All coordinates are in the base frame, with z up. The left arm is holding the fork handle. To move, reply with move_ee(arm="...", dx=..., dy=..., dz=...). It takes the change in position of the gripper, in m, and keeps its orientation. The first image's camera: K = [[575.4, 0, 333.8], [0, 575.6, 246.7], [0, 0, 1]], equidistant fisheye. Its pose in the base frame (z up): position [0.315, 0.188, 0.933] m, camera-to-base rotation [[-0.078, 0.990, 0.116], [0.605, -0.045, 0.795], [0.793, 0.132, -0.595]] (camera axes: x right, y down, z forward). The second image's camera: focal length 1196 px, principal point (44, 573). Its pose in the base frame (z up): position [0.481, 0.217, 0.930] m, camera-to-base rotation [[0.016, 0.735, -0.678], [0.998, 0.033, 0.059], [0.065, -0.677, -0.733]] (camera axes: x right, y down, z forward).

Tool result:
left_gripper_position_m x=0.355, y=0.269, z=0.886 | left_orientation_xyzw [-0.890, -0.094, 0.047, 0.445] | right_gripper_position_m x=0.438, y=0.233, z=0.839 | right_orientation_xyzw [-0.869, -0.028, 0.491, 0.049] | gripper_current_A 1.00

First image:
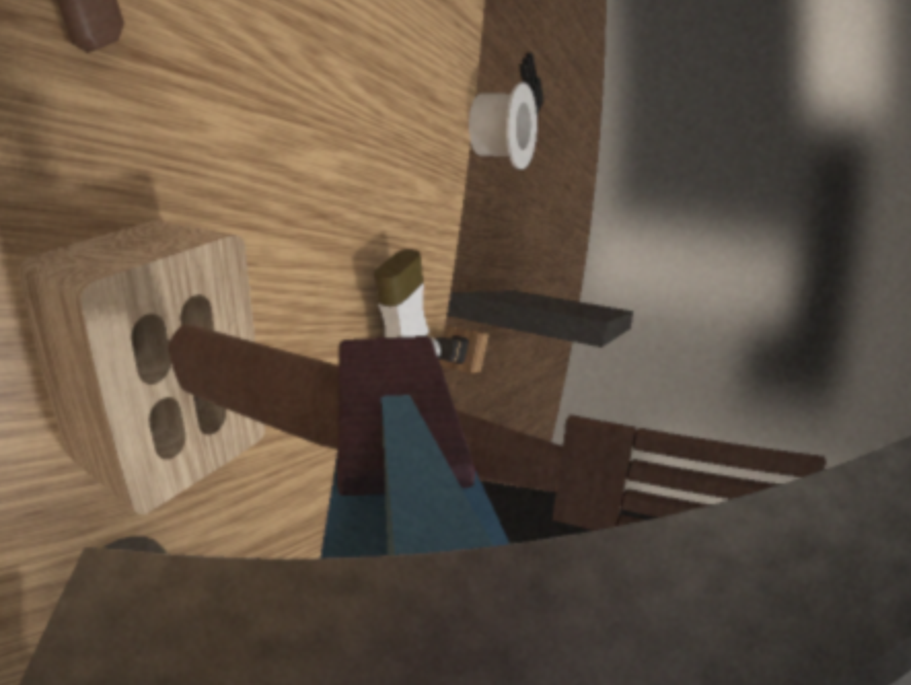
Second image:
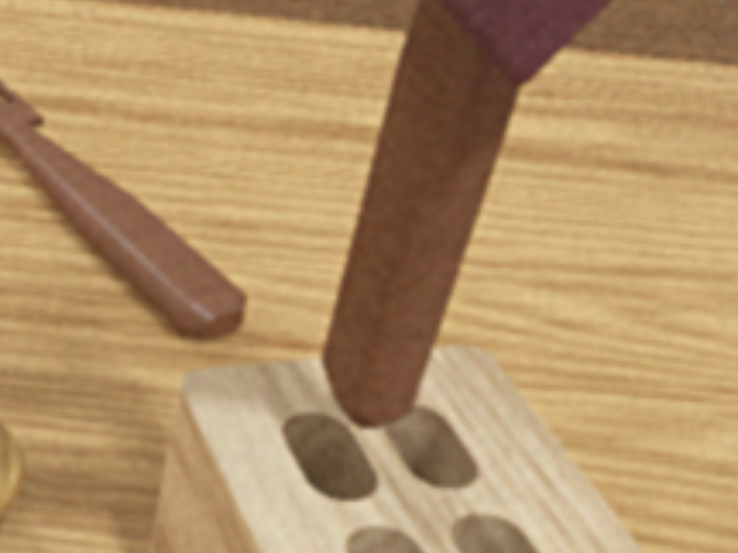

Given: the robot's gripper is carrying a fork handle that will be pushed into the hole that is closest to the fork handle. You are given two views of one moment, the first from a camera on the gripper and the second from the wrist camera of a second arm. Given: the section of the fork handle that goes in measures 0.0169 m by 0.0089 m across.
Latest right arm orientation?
[-0.869, -0.028, 0.491, 0.049]
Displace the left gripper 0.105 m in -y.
move_ee(arm="left", dx=0.000, dy=-0.105, dz=0.000)
